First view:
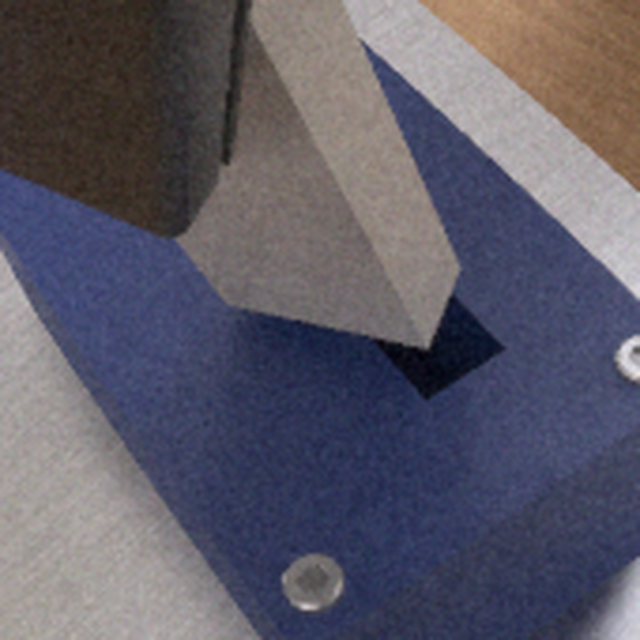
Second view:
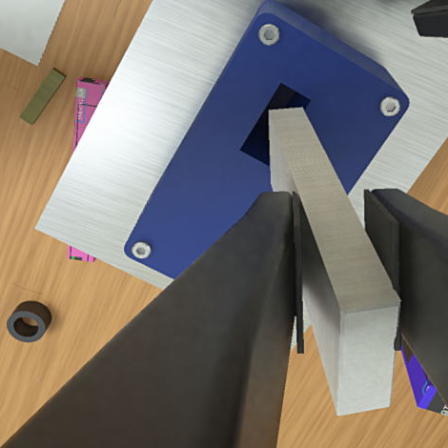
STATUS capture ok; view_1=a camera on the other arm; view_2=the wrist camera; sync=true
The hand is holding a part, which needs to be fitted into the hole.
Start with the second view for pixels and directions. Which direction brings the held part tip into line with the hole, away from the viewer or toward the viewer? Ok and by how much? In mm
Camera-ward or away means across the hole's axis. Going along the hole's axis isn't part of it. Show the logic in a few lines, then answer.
The second view: tip at [285, 145], hole at [274, 125]
The first view: tip at [342, 288], hole at [399, 301]
Let g be the gap along the axis, d the offset away from the second view's camera, and s the offset to the right in the second view
s ≈ 3.5 mm
In the second view it looks 5.9 mm out along the axis: 0.33 g + 0.94 d - 0.03 s = 5.9
In the first view it looks 2.4 mm out along the axis: 0.6 g + 0.43 d - 0.67 s = 2.4
Solving: g = 4.4 mm, d = 4.8 mm
Answer: 4.8 mm toward
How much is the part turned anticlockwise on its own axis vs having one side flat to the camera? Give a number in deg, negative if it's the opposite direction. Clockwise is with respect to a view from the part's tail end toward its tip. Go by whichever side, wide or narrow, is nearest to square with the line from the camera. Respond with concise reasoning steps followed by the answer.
Across its tip, its midline runs from [271, 146] to [300, 144]
Square to the camera, that would run from [271, 150] to [299, 140]
So it's rolled about 17° clockwise
Answer: -17
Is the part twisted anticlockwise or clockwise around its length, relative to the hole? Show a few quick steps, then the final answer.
Across its tip, its midline runs from [271, 146] to [300, 144]
Matched to the hole, that would run from [273, 139] to [298, 151]
So it's rolled about 32° anticlockwise
Answer: Anticlockwise
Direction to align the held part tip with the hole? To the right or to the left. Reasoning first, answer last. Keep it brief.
Tip at [285, 145], hole at [274, 125]
Gap along the axis ≈ 4.5 mm
Pushed straight in, it lands at [285, 140]
Its miss has a component of 11.4 px to the right
Scale that way ≈ 3.26 px/mm
Offset = 11.4 / 3.26 = 3.5 mm
Answer: Left
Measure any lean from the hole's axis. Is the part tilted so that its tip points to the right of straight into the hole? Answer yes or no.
no
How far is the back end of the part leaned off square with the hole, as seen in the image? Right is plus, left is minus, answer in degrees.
10°
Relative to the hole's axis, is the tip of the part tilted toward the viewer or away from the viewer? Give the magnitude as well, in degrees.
6° toward
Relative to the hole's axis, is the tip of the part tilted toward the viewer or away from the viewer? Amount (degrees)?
6° toward
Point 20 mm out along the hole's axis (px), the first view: [380, 182]
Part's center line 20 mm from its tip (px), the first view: [280, 186]
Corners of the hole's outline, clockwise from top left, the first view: [299, 257], [375, 212], [506, 349], [426, 401]
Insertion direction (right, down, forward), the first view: [0.03, 0.42, 0.91]
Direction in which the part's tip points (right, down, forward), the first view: [0.19, 0.30, 0.93]
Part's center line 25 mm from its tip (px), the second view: [302, 189]
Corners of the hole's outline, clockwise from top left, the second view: [280, 82], [311, 100], [268, 166], [239, 150]
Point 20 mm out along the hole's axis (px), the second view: [273, 149]
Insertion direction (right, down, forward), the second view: [-0.02, -0.31, 0.95]
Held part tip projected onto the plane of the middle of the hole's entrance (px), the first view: [347, 312]
